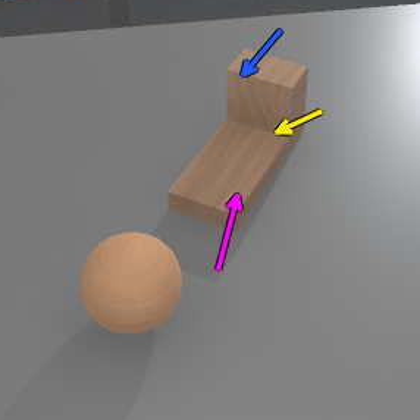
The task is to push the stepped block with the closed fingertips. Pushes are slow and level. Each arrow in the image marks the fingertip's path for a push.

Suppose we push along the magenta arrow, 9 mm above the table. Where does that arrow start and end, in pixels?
From [218, 268] to [237, 196]

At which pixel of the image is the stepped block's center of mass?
[251, 132]

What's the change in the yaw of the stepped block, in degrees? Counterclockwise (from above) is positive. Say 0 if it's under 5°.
0
